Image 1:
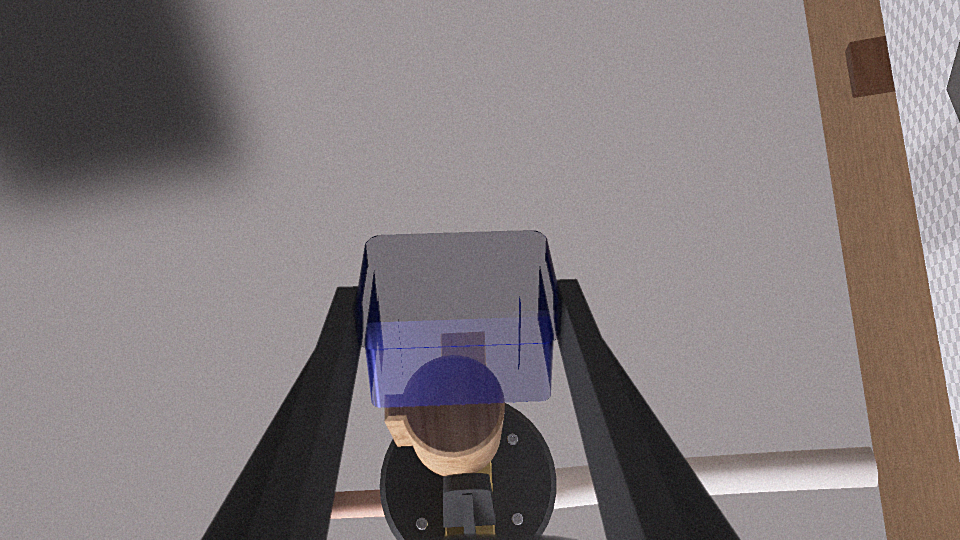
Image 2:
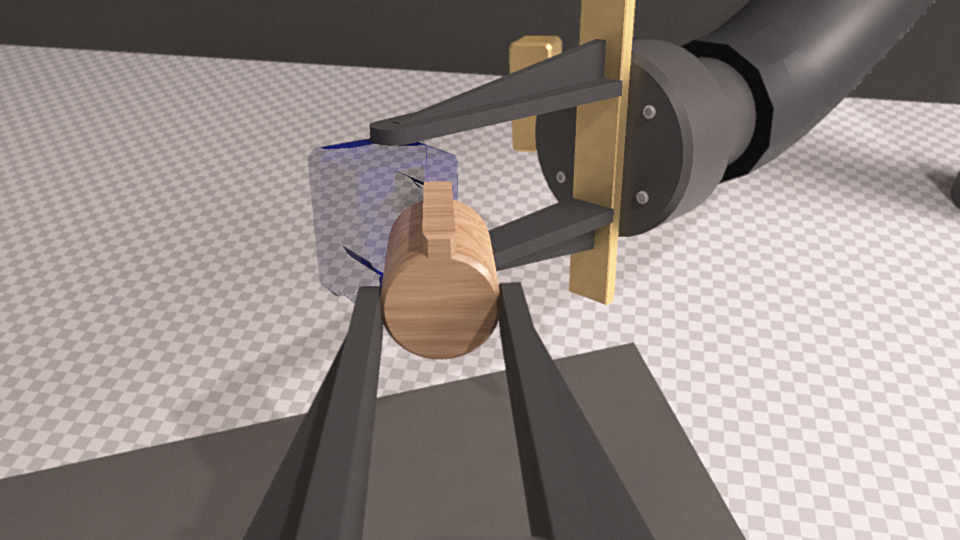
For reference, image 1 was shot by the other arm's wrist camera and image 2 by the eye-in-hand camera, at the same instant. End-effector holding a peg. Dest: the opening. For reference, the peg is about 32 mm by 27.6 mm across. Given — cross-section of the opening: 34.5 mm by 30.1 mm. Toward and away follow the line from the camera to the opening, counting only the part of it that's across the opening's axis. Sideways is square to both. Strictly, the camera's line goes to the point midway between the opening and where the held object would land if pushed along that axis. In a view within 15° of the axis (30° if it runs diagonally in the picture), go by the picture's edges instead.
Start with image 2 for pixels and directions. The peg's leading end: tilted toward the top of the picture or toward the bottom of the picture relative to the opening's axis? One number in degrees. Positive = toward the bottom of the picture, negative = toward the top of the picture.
-20
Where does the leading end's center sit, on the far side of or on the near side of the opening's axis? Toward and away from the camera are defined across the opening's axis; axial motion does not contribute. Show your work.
Image 2: leading end at [439, 244], opening at [412, 234]
Image 1: leading end at [453, 403], opening at [460, 359]
Let g be the gap along the axis, d the offset away from image 2's camera, and s the offset downward in image 2
s ≈ -0.8 mm
In image 2 it looks 7.8 mm out along the axis: 0.61 g + 0.79 d = 7.8
In image 1 it looks -2.3 mm across the axis (right is positive): 0.58 d + 0.81 s = -2.3
Solving: g = 16.5 mm, d = -2.8 mm
=> near side
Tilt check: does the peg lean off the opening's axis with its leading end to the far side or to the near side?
far side
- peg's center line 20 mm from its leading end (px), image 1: [454, 420]
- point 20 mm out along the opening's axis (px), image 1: [462, 418]
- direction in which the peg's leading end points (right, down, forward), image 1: [0.01, -0.39, -0.92]
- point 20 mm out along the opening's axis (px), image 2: [452, 254]
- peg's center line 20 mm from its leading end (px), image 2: [440, 275]
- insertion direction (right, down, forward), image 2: [-0.61, -0.31, 0.72]
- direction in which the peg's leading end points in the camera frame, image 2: [-0.07, -0.41, 0.91]
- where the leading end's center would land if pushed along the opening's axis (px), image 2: [406, 227]
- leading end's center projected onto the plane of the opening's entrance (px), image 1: [450, 355]
